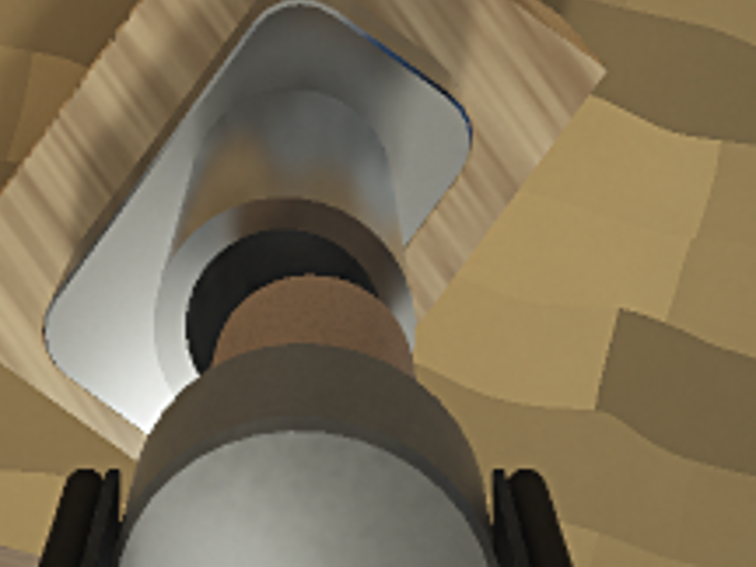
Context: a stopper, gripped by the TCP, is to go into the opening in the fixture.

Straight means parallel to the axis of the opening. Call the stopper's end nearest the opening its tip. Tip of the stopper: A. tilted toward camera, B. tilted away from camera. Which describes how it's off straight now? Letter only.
A
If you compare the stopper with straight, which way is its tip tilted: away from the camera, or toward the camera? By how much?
Toward the camera, 3 degrees
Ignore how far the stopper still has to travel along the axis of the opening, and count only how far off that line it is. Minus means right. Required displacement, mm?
5 mm
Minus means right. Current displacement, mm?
-5 mm
